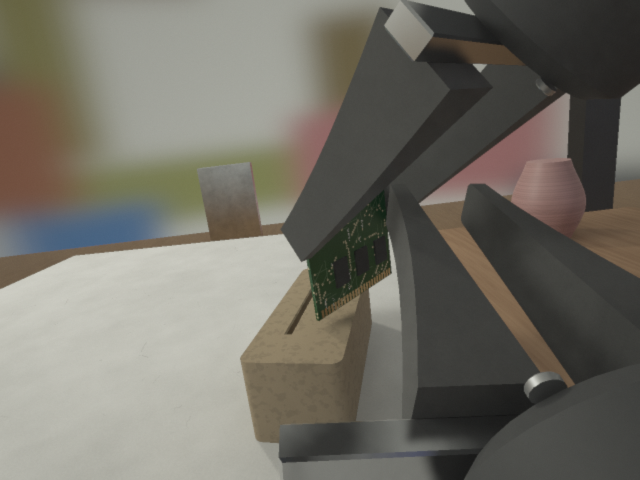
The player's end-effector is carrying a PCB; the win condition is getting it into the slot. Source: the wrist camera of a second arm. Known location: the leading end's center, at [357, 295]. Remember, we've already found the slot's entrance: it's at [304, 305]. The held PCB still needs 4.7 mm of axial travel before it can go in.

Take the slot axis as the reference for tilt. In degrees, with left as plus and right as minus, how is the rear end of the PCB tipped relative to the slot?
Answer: +2°
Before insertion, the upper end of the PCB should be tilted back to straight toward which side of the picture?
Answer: Right
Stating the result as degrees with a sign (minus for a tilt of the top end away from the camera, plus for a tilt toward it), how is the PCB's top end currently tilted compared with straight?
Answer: +4°
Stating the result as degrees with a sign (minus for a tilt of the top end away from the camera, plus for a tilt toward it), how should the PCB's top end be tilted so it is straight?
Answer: -4°
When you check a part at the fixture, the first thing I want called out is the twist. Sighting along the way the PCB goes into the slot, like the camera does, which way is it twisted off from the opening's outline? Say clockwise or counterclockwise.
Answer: clockwise
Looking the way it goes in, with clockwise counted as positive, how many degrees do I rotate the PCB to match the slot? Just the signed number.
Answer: -34
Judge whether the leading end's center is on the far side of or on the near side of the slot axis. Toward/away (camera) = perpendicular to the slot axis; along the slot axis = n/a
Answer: Near side
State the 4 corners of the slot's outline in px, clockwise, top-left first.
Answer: [314, 284], [318, 284], [291, 333], [285, 333]
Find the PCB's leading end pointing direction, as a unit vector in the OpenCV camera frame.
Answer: [0.14, 0.94, 0.32]
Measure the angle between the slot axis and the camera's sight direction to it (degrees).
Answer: 66°
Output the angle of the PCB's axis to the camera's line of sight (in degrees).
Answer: 62°
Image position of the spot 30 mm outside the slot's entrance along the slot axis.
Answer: [296, 246]
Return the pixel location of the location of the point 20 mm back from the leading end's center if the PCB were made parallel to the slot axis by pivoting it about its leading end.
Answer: [353, 254]
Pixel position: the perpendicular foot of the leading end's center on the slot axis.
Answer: [303, 296]
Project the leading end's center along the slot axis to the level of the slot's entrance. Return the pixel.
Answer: [358, 304]
